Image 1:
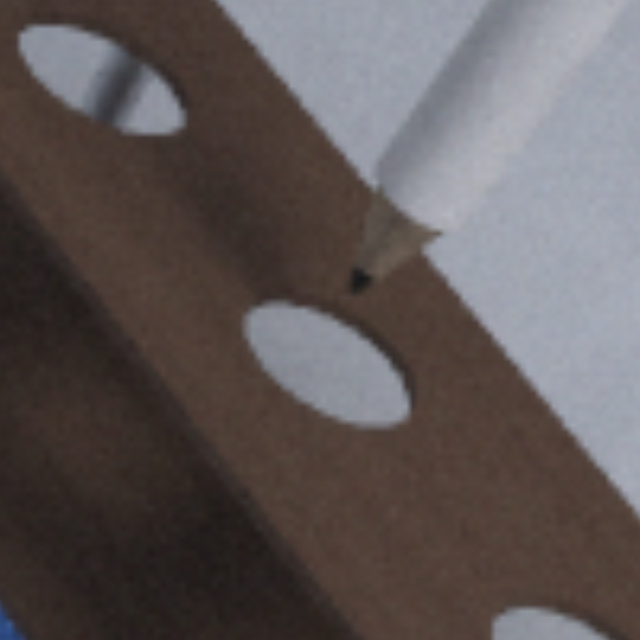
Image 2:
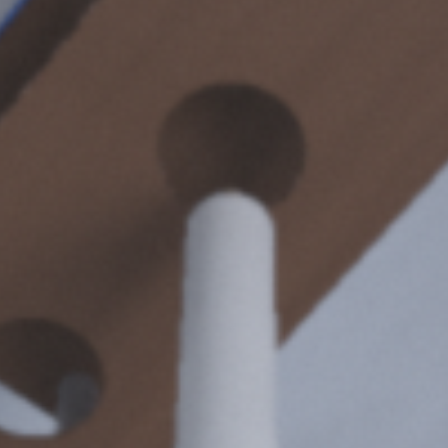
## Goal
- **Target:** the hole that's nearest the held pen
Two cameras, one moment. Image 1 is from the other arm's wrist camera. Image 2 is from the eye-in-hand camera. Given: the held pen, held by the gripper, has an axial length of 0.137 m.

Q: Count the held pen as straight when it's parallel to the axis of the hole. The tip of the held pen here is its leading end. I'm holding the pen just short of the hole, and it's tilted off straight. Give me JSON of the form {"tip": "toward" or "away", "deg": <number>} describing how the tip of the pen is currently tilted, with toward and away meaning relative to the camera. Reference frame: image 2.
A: {"tip": "away", "deg": 3}
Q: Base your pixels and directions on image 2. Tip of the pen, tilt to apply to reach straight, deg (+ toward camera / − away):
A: 3°
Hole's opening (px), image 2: (231, 152)
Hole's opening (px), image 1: (332, 358)
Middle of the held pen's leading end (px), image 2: (230, 191)
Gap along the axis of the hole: 7 mm
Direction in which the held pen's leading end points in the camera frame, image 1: [-0.58, 0.64, 0.50]
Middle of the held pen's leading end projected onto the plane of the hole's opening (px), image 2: (229, 165)
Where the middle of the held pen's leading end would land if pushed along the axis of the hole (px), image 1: (316, 347)
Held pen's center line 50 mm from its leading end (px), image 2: (227, 401)
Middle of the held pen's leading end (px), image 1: (352, 291)
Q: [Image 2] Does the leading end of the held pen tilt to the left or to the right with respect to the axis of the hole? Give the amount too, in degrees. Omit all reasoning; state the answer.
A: Right, 1 deg
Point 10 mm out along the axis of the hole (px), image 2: (233, 191)
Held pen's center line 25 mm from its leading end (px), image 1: (507, 72)
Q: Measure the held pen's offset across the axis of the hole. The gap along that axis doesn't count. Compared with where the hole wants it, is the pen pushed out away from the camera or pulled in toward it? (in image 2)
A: Pushed out
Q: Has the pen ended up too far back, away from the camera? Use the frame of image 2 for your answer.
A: Yes
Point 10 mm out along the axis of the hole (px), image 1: (384, 274)
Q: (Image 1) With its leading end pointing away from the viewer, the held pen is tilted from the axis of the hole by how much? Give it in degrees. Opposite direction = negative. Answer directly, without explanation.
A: -2
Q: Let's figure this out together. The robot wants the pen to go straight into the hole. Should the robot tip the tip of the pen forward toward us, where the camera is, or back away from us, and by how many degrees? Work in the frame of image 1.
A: Back away from us, 2 degrees.
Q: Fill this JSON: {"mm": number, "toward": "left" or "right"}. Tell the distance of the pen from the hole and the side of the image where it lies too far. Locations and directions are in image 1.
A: {"mm": 2, "toward": "left"}
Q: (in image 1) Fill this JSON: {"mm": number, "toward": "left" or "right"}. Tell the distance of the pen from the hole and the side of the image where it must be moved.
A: {"mm": 2, "toward": "right"}
